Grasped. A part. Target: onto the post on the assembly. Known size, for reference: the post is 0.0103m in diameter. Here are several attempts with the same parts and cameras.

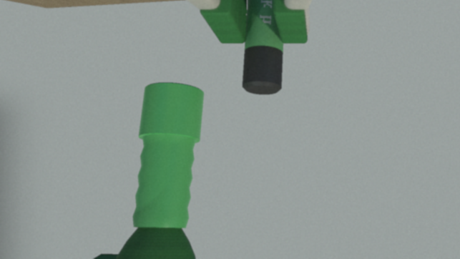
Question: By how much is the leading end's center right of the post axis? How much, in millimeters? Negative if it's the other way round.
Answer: -22

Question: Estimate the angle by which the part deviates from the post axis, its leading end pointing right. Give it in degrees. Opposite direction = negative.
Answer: 0
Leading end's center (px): (174, 90)

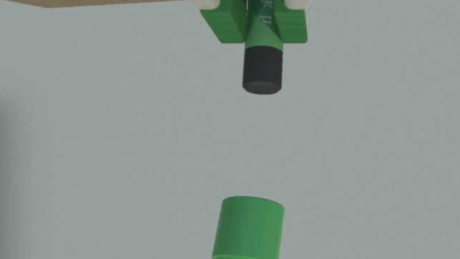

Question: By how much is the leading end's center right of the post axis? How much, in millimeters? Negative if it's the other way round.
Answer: 0

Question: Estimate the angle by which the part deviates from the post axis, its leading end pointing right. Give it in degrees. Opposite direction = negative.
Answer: 6
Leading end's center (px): (253, 204)

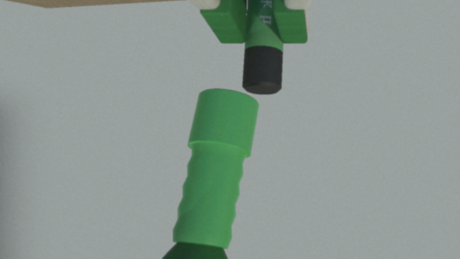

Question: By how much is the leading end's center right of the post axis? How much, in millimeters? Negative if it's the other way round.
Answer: -8

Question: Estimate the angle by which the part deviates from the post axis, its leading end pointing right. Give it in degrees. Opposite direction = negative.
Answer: 6
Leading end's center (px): (229, 99)

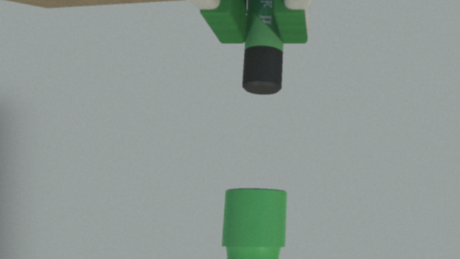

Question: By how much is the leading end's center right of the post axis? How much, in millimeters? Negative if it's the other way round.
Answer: 0

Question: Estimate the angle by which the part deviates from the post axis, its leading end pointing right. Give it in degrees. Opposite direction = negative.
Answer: 0
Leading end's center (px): (256, 190)

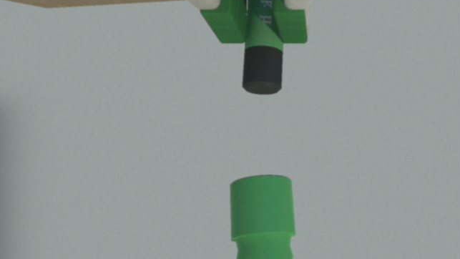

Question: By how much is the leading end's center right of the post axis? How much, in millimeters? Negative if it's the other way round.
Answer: 1

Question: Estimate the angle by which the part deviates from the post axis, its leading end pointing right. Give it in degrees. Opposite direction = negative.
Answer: -6
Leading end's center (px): (261, 182)

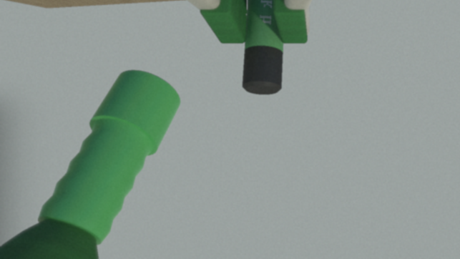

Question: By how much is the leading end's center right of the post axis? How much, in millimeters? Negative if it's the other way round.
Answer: -27

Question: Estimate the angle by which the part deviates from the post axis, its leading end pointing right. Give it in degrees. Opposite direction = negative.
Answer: 17
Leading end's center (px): (149, 90)

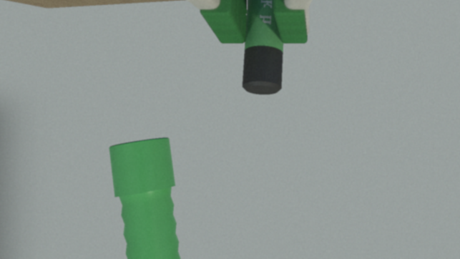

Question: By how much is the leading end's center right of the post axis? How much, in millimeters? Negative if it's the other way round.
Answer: -30

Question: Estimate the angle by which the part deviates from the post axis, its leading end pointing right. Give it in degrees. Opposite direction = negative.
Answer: -13
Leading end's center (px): (139, 142)

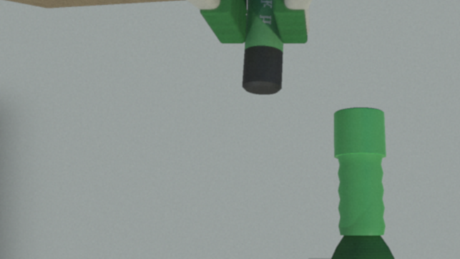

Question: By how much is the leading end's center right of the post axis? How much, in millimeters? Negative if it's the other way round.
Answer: 27

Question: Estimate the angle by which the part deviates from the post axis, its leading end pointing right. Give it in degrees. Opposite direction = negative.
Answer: -1
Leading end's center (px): (358, 113)
